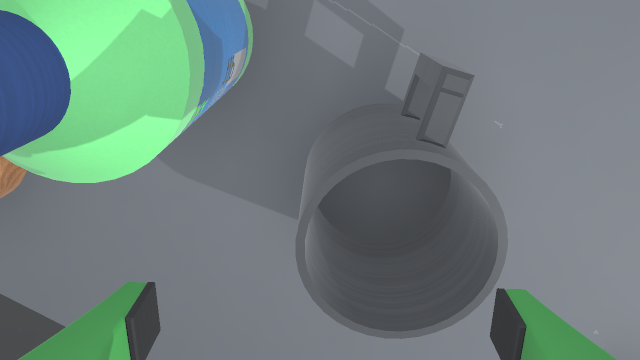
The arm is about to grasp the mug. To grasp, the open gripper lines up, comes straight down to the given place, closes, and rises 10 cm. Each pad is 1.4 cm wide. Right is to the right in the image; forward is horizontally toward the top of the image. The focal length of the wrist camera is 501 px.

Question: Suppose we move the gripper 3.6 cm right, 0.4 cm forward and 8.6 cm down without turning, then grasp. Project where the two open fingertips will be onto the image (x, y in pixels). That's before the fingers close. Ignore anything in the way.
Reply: (315, 173) and (517, 176)

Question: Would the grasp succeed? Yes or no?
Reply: No
